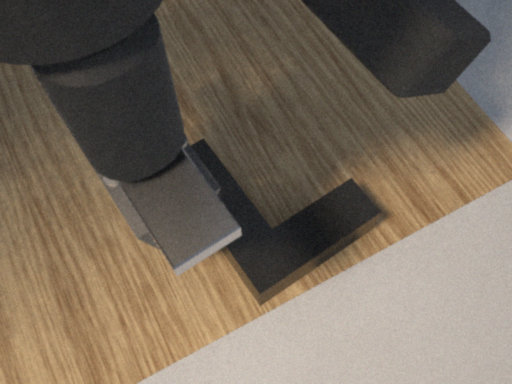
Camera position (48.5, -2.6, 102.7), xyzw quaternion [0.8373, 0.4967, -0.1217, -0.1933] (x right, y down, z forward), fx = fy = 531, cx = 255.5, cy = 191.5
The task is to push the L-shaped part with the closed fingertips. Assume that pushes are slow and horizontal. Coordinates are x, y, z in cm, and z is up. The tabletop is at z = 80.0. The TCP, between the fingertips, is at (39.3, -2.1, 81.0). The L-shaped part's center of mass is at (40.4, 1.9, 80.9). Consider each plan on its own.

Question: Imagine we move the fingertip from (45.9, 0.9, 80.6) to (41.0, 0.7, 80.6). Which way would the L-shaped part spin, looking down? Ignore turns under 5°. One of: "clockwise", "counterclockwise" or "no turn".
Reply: clockwise

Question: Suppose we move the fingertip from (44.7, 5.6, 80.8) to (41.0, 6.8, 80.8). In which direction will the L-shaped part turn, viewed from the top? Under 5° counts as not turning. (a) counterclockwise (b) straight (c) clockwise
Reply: a

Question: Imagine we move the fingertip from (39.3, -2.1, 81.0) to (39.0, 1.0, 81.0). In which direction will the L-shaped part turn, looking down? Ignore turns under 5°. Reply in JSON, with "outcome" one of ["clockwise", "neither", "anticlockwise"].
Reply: {"outcome": "clockwise"}

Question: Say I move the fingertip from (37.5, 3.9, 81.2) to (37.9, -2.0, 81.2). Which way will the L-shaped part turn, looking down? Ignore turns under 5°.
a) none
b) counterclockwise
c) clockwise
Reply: b

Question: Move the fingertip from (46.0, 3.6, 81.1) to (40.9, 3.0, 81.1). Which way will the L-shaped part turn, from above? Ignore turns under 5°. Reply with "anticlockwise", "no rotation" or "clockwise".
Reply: anticlockwise

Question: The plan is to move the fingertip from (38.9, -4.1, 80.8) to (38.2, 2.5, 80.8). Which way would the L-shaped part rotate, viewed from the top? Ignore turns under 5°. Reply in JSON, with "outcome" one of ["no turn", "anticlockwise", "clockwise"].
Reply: {"outcome": "clockwise"}

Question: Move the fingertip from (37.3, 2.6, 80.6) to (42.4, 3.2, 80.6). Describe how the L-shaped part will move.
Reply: It slides, and turns clockwise by about 10° (seen from above).

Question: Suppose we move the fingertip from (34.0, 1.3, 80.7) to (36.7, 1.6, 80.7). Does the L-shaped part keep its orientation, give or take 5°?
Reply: Yes

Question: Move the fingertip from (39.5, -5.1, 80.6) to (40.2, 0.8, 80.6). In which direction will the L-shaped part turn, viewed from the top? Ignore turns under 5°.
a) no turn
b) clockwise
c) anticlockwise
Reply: a

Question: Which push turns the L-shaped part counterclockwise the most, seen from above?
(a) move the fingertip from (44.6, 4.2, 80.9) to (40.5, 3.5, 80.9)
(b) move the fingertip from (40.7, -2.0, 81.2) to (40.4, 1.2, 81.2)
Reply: (a)

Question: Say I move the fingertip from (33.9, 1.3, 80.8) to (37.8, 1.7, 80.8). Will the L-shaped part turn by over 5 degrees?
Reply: No.
